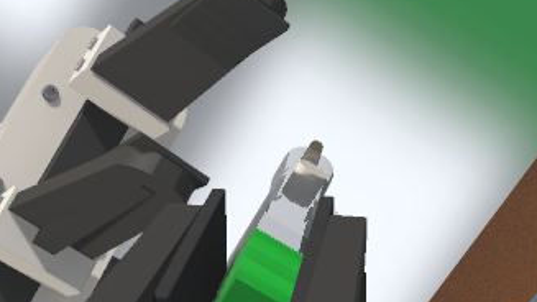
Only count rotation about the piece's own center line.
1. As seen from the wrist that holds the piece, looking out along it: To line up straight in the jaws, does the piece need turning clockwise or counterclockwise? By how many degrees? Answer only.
Counterclockwise, 29°

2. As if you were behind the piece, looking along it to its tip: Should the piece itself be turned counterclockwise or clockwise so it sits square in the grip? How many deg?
Counterclockwise, 29°
